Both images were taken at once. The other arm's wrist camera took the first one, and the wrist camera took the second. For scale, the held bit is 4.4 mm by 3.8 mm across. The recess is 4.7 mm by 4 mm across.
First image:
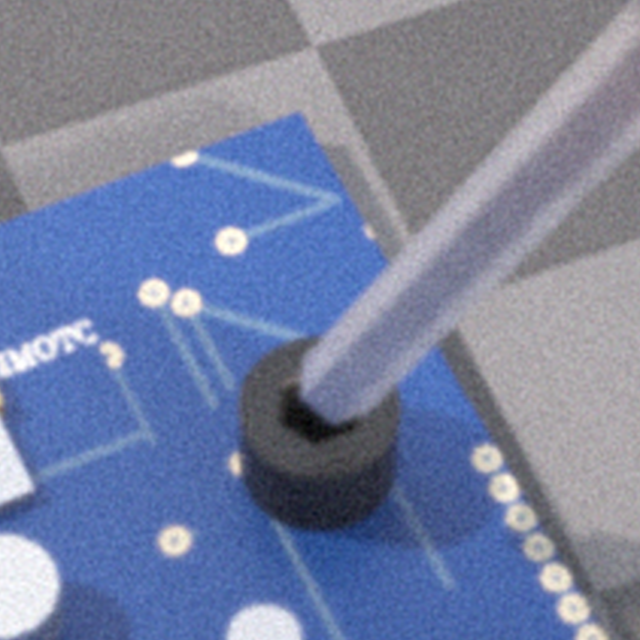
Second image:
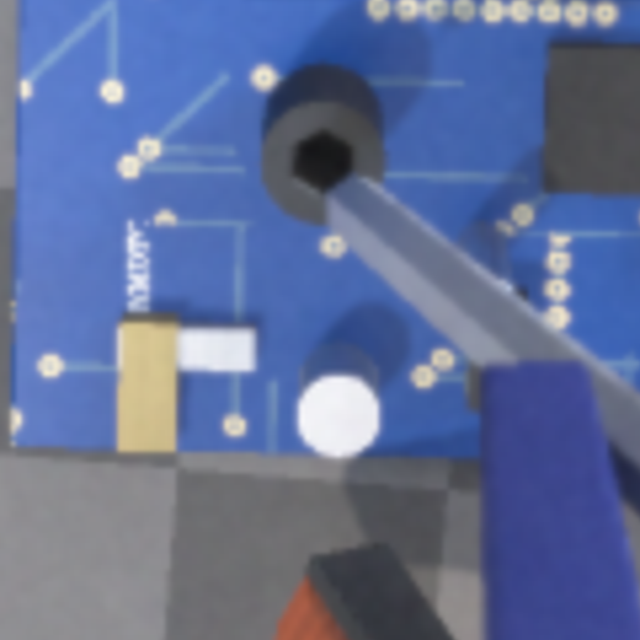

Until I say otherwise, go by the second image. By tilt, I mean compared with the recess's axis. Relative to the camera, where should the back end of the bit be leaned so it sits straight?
Away from the camera

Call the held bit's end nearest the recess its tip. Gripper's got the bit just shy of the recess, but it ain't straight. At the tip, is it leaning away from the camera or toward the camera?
Away

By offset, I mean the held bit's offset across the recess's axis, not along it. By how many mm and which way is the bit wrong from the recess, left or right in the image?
2 mm right

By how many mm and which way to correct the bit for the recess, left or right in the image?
2 mm left

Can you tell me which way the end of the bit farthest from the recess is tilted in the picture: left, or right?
Right
